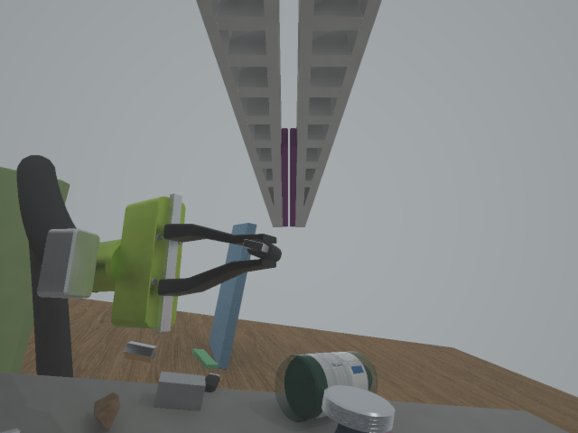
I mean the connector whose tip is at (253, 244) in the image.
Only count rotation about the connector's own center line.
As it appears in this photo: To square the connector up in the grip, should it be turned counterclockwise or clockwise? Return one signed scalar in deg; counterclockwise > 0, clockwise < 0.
14
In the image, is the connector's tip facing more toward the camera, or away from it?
Toward
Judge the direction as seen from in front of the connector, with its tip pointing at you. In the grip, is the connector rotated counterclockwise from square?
No
